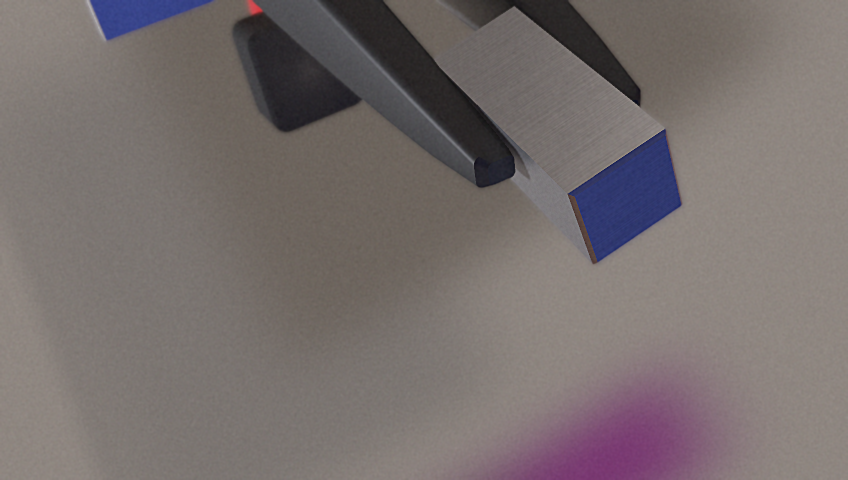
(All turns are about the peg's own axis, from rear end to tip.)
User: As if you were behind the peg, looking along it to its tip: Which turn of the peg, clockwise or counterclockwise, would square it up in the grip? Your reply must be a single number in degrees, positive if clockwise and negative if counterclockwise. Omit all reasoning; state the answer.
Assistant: -13
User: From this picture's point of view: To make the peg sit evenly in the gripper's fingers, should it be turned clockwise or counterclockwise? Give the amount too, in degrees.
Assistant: clockwise, 13°
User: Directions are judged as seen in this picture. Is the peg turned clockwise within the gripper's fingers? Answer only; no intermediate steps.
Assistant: no
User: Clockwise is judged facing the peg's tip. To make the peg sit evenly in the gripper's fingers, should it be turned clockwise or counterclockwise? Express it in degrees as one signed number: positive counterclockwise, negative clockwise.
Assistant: -13
